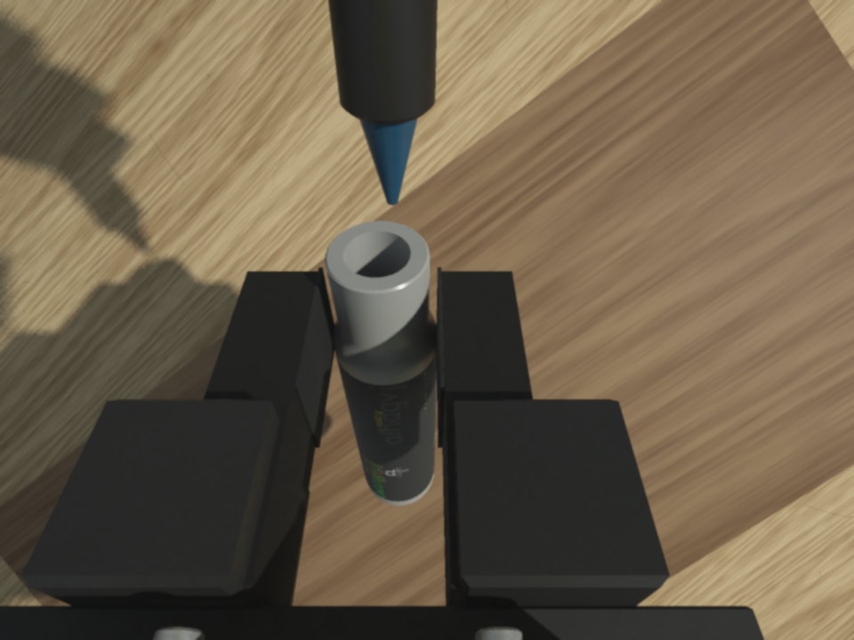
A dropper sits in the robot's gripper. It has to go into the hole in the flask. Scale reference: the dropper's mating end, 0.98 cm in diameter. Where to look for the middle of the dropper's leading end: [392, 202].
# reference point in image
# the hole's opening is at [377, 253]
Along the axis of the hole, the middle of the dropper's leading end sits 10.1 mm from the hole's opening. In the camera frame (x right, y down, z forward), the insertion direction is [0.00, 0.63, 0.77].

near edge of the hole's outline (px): [378, 277]
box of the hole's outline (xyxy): [343, 231, 410, 277]
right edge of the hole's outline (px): [410, 251]
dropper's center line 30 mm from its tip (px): [383, 6]
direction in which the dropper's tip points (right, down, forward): [-0.01, 0.69, 0.72]
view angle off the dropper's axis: 57 degrees
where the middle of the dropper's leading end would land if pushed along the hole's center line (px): [395, 245]
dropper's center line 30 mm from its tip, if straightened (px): [380, 11]

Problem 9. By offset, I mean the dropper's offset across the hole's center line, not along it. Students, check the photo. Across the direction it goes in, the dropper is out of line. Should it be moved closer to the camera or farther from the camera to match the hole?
Closer

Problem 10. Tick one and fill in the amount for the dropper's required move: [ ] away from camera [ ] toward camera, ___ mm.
Toward camera, 2 mm

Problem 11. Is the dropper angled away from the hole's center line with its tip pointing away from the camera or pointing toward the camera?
toward

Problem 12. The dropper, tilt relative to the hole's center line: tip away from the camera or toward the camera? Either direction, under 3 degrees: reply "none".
toward

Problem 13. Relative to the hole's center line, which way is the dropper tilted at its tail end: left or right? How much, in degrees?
right, 1 degree
